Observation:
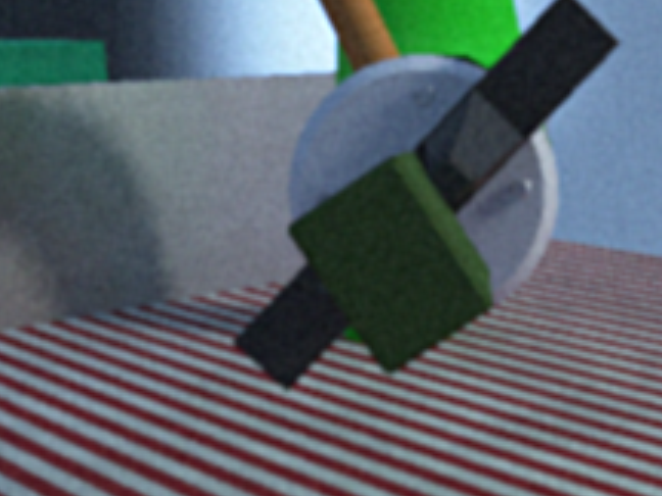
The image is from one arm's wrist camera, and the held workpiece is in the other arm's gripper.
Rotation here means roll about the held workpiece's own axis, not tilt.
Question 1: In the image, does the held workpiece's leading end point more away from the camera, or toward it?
toward
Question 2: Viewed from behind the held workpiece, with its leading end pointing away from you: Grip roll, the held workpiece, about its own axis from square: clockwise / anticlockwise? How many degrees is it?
12.6° anticlockwise
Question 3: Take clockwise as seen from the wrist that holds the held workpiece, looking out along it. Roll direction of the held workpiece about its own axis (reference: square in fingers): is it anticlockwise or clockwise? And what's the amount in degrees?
12.6° anticlockwise
